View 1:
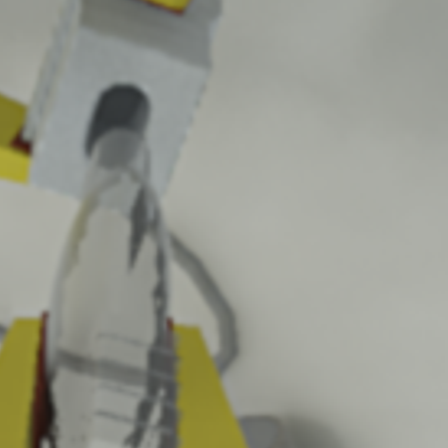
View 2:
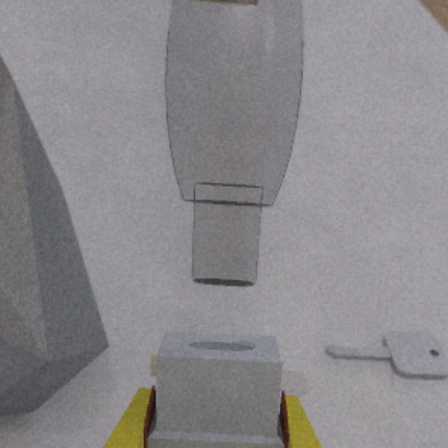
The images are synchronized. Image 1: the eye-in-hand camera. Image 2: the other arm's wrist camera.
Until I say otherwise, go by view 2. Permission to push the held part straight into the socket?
Yes. It's lined up and straight, so slide it straight in.
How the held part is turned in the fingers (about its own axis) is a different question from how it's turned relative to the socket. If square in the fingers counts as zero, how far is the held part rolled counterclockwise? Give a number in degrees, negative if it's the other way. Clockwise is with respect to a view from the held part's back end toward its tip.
-15.4
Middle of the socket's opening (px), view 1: (117, 129)
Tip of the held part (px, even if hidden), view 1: (115, 171)
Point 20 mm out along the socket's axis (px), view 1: (113, 202)
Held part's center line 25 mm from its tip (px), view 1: (109, 276)
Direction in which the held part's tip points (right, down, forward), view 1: [0.02, -0.61, 0.79]
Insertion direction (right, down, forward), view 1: [0.01, -0.61, 0.79]
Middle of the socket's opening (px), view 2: (220, 344)
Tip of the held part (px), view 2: (224, 282)
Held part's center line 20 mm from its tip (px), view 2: (229, 166)
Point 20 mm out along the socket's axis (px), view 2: (225, 237)
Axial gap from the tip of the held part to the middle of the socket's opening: 12 mm
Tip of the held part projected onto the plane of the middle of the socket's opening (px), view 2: (221, 344)
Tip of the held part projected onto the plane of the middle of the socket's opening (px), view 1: (117, 129)
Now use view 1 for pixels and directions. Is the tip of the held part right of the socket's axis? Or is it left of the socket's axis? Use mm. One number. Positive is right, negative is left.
0
